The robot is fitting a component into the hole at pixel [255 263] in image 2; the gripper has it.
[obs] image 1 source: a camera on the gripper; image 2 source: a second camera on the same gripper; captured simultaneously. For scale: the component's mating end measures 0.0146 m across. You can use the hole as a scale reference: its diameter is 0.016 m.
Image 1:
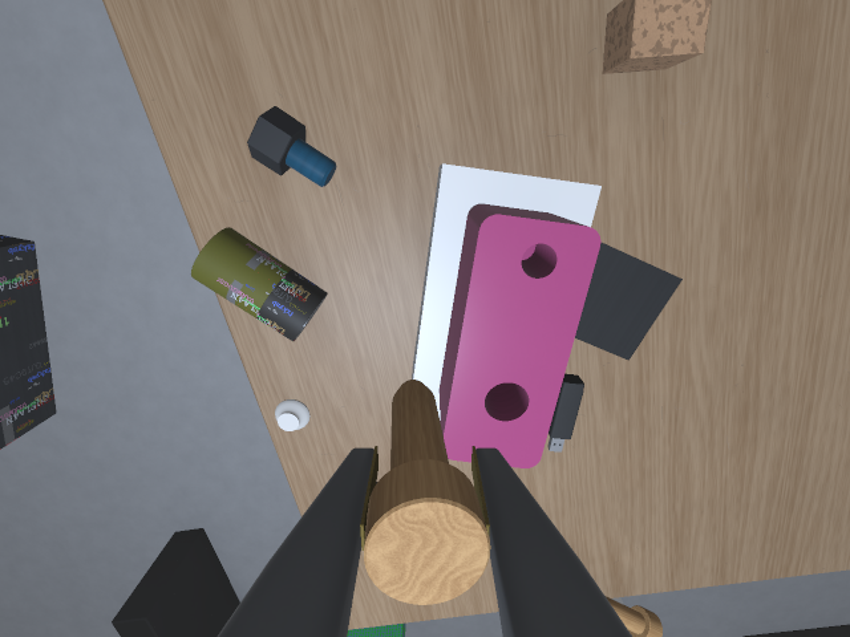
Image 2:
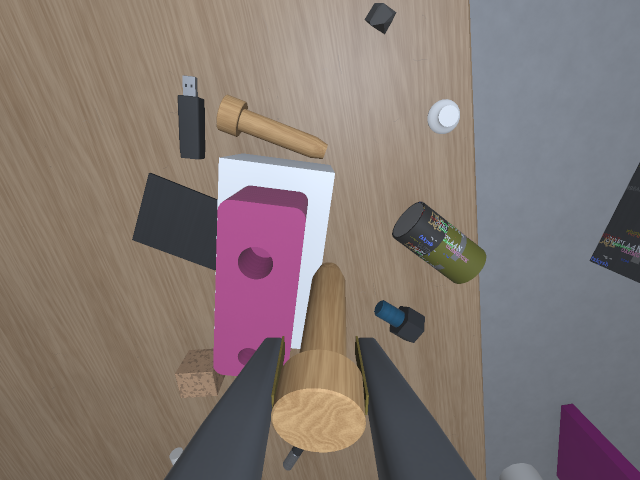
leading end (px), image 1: [412, 392]
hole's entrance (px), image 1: [506, 402]
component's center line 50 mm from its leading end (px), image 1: [420, 479]
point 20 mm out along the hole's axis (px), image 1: [518, 436]
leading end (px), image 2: [329, 272]
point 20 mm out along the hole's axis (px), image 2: [245, 282]
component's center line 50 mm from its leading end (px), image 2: [323, 354]
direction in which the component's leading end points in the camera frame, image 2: [0.07, -0.42, 0.91]
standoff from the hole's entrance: 1 mm
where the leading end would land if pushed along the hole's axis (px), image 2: [329, 271]
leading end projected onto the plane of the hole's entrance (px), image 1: [413, 391]
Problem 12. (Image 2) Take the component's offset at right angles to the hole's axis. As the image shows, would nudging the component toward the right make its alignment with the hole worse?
Yes
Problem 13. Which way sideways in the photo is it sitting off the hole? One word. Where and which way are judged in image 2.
right
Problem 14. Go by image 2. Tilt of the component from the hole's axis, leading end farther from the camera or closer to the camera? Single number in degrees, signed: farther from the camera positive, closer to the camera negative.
-7
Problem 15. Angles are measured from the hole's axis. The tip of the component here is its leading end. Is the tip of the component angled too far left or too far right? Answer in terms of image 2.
Too far right
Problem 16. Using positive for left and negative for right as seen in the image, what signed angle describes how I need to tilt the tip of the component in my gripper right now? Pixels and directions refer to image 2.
3°
